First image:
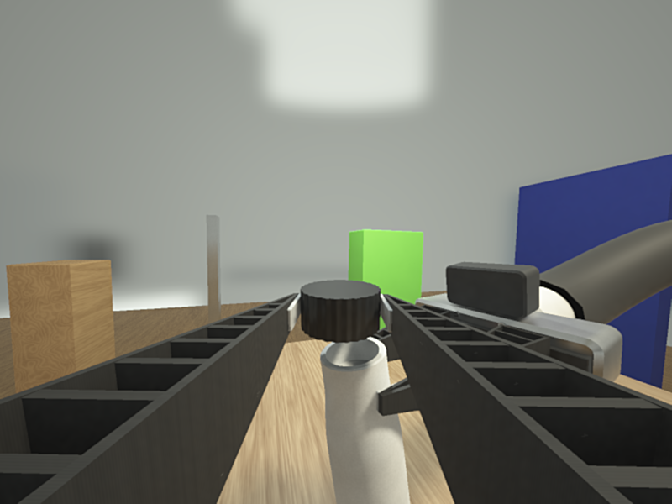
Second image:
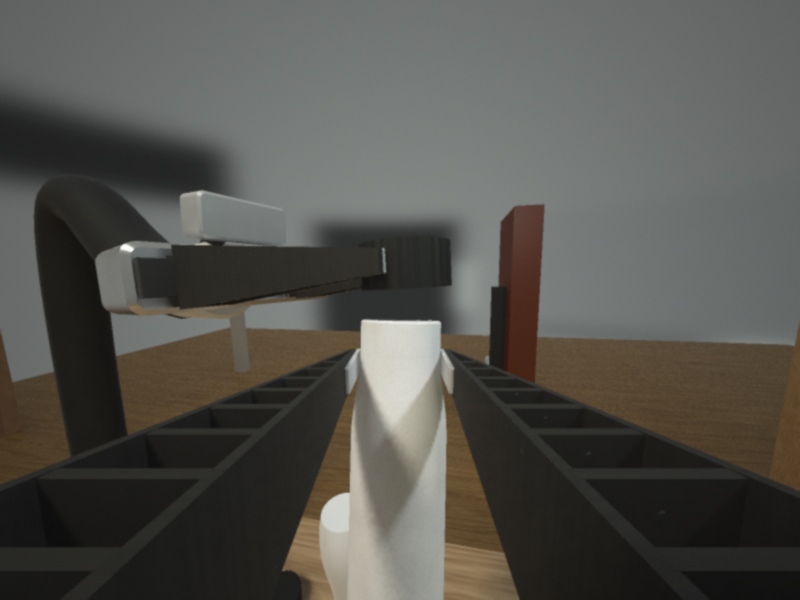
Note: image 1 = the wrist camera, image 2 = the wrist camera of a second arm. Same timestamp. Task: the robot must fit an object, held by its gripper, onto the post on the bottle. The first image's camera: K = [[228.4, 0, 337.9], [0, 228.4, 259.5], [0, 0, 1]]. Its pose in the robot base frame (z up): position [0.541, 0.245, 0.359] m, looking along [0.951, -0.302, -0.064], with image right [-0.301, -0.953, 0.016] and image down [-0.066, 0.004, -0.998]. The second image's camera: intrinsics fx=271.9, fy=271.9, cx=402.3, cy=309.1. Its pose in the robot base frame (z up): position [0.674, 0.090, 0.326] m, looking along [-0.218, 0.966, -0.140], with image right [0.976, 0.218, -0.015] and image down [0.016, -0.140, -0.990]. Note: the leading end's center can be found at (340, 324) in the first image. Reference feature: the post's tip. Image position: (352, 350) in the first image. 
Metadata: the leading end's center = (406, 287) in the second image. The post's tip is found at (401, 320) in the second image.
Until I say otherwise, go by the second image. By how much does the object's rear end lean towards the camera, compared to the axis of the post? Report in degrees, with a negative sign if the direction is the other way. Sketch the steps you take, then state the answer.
If it were straight, the object would be seen about 96° from end-on
It's seen about 89° from end-on
Its rear end leans 96 - 89 = 7° closer to the camera, so its leading end points farther from the camera
Final answer: 7

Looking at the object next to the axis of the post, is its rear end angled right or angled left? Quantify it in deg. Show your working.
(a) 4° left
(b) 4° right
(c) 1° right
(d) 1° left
Leading end at (406, 287)
10 mm back along its center line: (405, 265)
If it were straight, that would be at (407, 265)
The difference has a component of 1.6 px left
At about 2.24 px/mm, that's 1.6 / 2.24 = 0.7 mm
Its rear end leans asin(0.7 / 10) = 4° that way, so its leading end points right
Final answer: a

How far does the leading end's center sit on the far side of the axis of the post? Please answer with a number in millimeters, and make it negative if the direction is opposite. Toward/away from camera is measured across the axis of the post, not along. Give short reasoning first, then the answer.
The second image: leading end at (406, 287), post at (401, 320)
The first image: leading end at (340, 324), post at (352, 350)
Let g be the gap along the axis, d the offset away from the second image's camera, and s the offset to the right in the second image
s ≈ 2.1 mm
In the second image it looks 14.7 mm out along the axis: 1.0 g + 0.02 d = 14.7
In the first image it looks -4.2 mm across the axis (right is positive): -0.87 d - 0.49 s = -4.2
Solving: g = 14.6 mm, d = 3.6 mm
Final answer: 3.6
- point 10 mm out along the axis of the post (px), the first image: (349, 332)
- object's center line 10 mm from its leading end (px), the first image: (340, 305)
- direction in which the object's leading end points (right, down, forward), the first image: [0.00, 0.99, 0.12]
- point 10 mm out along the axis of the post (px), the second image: (401, 297)
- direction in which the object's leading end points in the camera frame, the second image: [0.05, 0.99, 0.10]
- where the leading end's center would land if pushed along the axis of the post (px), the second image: (405, 320)
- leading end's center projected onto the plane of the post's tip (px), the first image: (344, 351)
